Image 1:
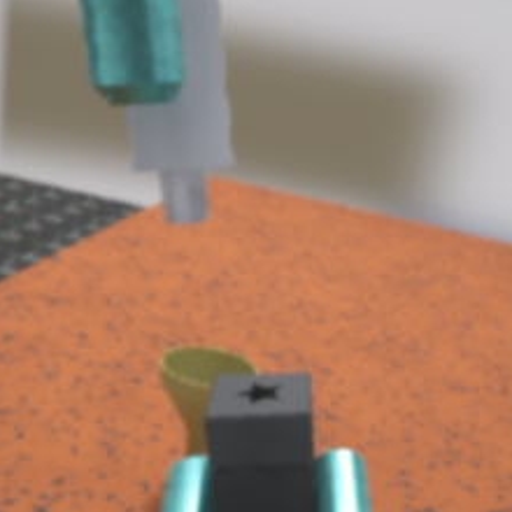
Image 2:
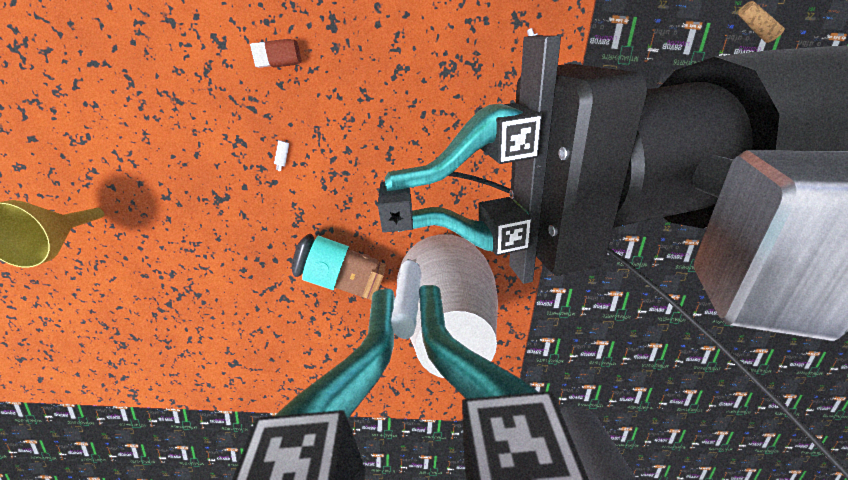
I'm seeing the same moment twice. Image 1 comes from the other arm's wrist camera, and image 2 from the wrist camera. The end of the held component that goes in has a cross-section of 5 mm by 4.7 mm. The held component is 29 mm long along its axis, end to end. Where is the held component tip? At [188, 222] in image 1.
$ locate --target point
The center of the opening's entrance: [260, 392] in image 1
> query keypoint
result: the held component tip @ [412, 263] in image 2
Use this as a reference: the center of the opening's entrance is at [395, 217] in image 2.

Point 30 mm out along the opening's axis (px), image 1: [241, 149]
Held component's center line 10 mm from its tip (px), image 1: [178, 126]
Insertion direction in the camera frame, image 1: [0.05, 0.92, 0.39]
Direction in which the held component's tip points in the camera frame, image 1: [0.06, 0.96, 0.28]
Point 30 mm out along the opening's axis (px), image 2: [394, 262]
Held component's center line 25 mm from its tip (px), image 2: [404, 316]
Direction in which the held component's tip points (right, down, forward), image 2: [0.07, -0.56, 0.82]
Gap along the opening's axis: 23 mm
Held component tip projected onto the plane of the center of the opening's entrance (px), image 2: [410, 229]
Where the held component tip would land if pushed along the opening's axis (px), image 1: [209, 414]
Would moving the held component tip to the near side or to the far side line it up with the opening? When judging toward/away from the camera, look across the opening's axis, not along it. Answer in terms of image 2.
Near side
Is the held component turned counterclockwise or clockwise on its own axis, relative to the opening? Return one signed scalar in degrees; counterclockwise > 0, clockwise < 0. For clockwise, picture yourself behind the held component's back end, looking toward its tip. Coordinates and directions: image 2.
0
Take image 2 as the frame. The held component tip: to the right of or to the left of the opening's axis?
Right
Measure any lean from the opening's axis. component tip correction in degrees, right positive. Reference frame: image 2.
-7
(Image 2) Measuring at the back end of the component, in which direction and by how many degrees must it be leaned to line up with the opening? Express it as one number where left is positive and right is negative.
-7°
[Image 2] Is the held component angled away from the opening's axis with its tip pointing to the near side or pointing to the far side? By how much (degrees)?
Near side, 1 degree
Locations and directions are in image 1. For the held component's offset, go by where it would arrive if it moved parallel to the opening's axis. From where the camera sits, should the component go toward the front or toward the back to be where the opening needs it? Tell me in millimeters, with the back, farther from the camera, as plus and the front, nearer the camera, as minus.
+5 mm
